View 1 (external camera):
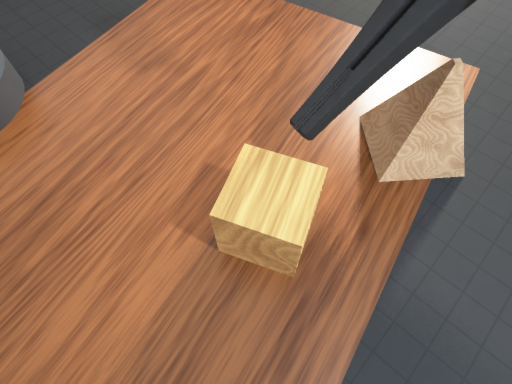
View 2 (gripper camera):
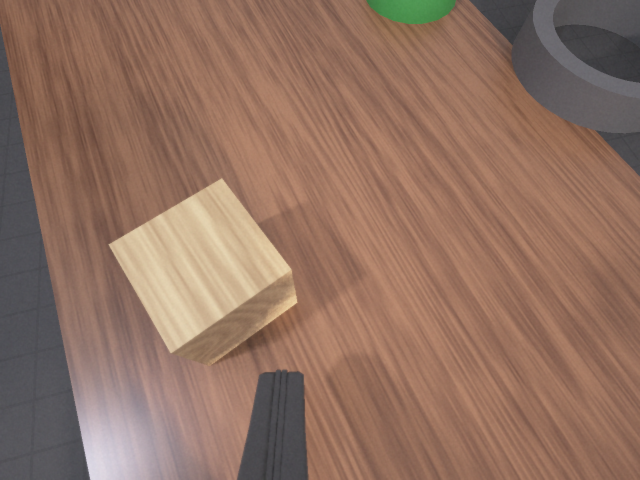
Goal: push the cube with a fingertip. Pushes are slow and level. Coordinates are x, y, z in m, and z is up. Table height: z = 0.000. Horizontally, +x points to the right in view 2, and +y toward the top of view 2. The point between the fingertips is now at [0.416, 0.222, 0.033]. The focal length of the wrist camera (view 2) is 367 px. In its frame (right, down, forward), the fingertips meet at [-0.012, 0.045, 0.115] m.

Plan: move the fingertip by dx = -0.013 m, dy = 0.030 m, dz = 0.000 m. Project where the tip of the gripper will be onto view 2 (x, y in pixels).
[249, 288]

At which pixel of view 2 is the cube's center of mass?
[215, 277]

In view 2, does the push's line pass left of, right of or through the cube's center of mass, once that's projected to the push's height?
Right of it

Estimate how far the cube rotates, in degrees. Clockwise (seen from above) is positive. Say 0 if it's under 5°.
-8

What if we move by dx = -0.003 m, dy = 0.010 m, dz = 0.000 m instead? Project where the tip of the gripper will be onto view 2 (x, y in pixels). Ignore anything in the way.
[276, 351]

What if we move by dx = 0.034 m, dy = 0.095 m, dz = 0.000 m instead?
[372, 139]

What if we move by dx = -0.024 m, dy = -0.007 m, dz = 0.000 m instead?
[202, 405]

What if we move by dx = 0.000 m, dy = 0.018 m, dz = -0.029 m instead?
[290, 338]

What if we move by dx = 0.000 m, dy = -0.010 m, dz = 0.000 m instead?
[281, 416]

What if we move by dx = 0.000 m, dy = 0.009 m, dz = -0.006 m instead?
[285, 356]

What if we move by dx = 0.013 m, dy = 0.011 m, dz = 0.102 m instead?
[351, 156]
